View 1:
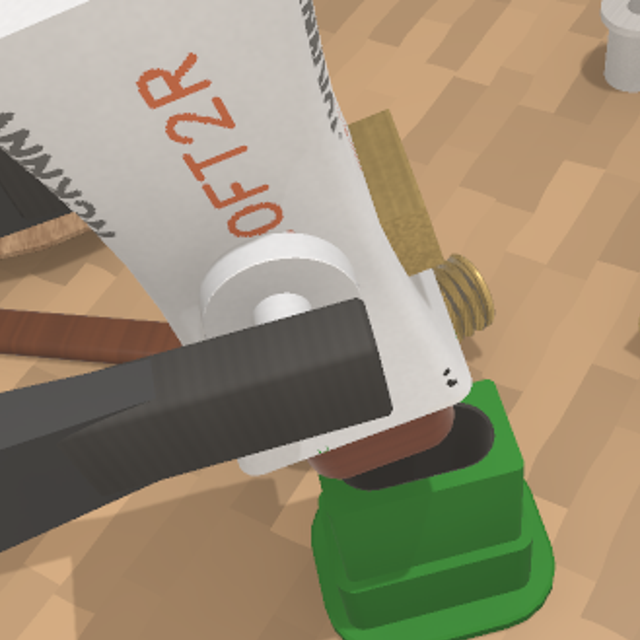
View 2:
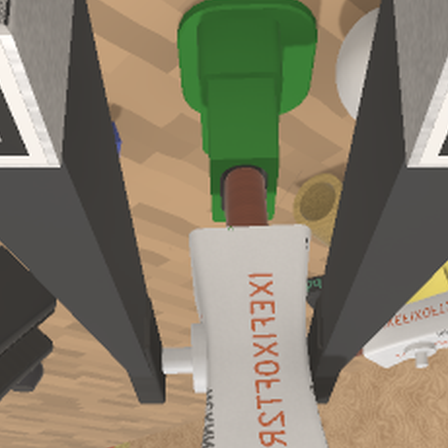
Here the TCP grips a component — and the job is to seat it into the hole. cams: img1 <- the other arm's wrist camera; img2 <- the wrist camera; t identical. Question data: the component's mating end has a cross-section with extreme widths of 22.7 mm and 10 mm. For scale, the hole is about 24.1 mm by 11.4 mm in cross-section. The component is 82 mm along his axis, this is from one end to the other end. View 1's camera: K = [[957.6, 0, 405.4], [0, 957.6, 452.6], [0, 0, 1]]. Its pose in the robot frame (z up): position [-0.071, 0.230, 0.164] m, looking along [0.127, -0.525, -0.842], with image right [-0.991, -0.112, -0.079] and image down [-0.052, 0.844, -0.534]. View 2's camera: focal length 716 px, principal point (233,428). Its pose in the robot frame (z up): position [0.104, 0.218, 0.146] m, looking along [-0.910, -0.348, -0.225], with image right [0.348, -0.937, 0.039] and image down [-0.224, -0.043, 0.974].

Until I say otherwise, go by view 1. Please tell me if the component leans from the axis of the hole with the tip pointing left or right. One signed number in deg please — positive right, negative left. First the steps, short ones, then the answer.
Tip at (382,436)
50 mm back along its center line: (247,195)
If it were straight, that would be at (334,171)
The difference has a component of 89.4 px left
At about 9.64 px/mm, that's 89.4 / 9.64 = 9.3 mm
Its back end leans asin(9.3 / 50) = 11° that way, so its tip points right
Answer: 11
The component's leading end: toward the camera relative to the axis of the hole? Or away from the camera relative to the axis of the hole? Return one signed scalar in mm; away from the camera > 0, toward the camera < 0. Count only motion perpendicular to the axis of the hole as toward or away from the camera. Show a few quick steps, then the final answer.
View 1: tip at (382,436), hole at (413,445)
View 2: tip at (244,198), hole at (243,192)
Let g be the gap along the axis, d the offset away from view 1's camera, and s the offset to the right in view 1
s ≈ -4.4 mm
In view 1 it looks 1.9 mm out along the axis: 0.55 g + 0.84 d + 0.02 s = 1.9
In view 2 it looks 1.5 mm out along the axis: 0.86 g + 0.08 d + 0.51 s = 1.5
Solving: g = 4.4 mm, d = -0.5 mm
Answer: -0.5
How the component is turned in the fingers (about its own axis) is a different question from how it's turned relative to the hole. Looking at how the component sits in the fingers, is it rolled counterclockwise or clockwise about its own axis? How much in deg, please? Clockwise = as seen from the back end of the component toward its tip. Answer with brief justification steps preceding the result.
Across its tip, its midline runs from (315,461) to (450,412)
Square in the fingers, that would run from (315,460) to (450,412)
So it's rolled about 0°
Answer: 0°
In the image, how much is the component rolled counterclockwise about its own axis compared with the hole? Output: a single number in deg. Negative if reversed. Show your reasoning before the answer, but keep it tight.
Across its tip, its midline runs from (315,461) to (450,412)
Matched to the hole, that would run from (315,461) to (450,412)
So it's rolled about 0°
Answer: 0
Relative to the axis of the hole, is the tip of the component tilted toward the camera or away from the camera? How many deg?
1° away
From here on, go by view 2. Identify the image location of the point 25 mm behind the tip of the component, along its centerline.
(249,279)
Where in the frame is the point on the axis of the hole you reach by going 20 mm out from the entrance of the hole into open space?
(246,261)
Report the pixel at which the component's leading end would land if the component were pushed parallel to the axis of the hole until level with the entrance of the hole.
(243,182)
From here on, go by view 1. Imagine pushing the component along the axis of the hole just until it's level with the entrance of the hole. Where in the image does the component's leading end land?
(385,452)
